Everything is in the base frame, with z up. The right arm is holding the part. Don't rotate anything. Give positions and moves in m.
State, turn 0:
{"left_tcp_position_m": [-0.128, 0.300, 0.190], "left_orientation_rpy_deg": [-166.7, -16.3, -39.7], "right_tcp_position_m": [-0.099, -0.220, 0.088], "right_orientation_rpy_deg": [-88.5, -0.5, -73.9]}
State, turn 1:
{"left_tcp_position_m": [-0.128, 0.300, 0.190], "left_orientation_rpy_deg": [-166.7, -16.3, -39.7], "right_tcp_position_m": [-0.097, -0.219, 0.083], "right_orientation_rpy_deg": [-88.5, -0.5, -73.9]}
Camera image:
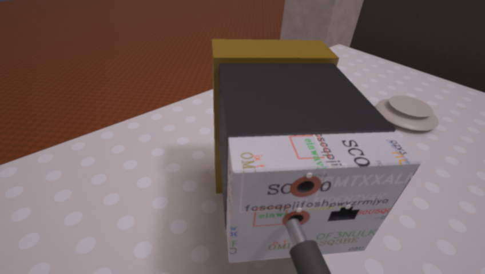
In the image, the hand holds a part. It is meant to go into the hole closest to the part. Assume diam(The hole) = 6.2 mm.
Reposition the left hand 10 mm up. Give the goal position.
[-0.128, 0.300, 0.200]

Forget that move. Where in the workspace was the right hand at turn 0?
[-0.099, -0.220, 0.088]

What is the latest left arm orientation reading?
[-166.7, -16.3, -39.7]
